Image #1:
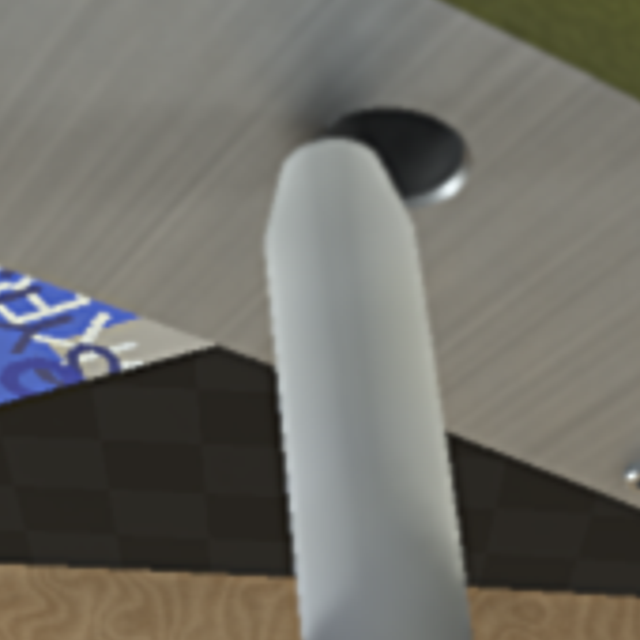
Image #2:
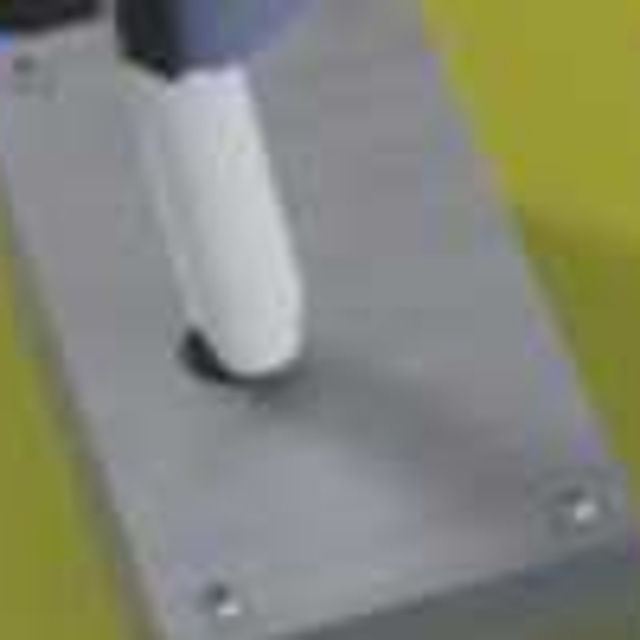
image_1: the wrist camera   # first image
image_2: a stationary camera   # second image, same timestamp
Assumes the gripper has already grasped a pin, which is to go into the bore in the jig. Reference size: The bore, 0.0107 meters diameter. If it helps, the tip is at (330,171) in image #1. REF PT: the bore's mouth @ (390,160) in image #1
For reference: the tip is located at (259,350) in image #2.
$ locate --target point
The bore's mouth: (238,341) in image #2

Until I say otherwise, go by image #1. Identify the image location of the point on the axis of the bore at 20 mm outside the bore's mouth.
(385,390)

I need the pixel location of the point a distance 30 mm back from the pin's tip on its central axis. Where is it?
(376,537)

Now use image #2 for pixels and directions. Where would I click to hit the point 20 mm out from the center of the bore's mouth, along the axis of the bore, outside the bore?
(213,185)

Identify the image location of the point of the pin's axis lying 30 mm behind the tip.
(189,98)

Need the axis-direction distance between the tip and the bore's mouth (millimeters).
2.2 mm

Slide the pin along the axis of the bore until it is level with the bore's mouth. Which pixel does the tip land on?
(262,367)

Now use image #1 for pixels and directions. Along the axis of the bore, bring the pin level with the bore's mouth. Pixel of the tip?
(331,148)

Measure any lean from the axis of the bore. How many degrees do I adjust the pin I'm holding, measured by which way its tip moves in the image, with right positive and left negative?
7°

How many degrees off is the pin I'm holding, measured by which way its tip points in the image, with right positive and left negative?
-7°

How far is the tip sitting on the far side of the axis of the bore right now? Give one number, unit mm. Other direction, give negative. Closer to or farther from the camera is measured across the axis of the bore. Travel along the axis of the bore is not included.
-1.2

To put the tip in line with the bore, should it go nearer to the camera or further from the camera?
further

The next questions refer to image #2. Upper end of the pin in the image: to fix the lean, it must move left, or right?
right

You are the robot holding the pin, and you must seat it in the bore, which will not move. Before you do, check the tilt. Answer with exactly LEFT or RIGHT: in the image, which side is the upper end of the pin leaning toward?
LEFT
